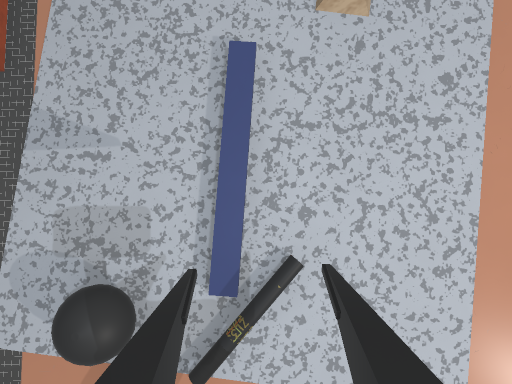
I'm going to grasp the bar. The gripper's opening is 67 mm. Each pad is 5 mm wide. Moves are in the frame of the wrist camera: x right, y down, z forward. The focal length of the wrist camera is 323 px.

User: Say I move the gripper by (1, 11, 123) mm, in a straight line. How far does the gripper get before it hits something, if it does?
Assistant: About 116 mm
